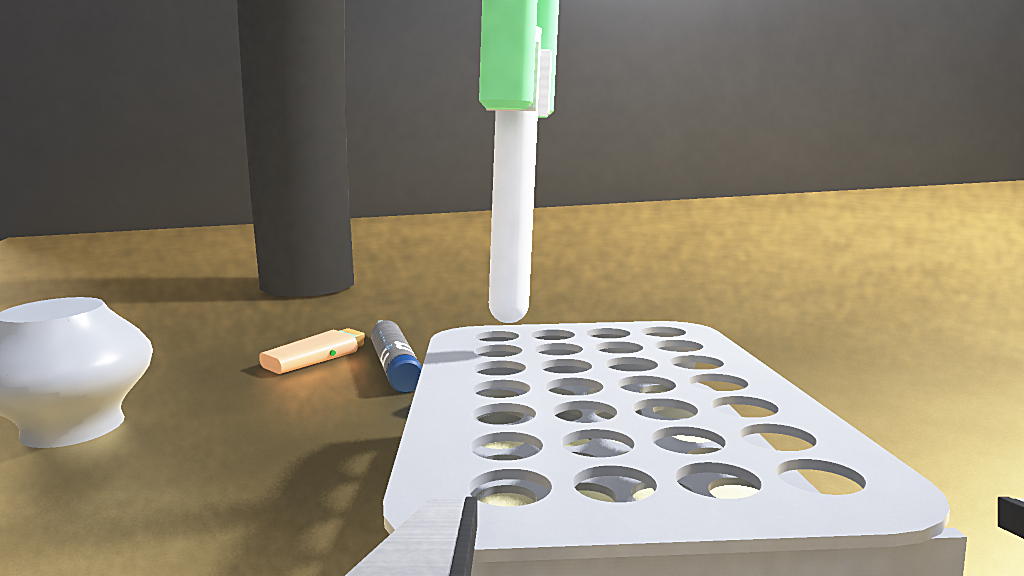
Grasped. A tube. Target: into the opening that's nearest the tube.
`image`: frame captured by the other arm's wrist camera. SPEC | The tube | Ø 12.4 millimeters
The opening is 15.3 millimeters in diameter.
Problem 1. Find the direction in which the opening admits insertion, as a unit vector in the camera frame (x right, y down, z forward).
[0.02, 0.98, 0.18]
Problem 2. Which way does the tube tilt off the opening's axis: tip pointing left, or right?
Left
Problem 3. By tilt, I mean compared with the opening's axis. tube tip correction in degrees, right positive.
3
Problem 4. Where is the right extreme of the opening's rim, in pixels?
[522, 350]
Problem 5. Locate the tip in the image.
[508, 322]
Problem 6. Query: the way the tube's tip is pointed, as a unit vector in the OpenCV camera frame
[-0.04, 0.99, 0.17]
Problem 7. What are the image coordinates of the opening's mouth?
[498, 350]
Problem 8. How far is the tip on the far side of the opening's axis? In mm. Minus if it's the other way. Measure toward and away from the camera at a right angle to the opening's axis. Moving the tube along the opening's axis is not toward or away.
-1.6
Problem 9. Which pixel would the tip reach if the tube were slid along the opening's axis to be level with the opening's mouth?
[508, 351]
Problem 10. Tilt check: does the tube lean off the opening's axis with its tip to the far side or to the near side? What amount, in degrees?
1° to the near side
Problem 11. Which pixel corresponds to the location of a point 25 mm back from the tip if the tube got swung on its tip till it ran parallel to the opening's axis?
[506, 242]
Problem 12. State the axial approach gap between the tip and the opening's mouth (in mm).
9.4
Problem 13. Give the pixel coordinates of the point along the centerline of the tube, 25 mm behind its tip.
[511, 242]
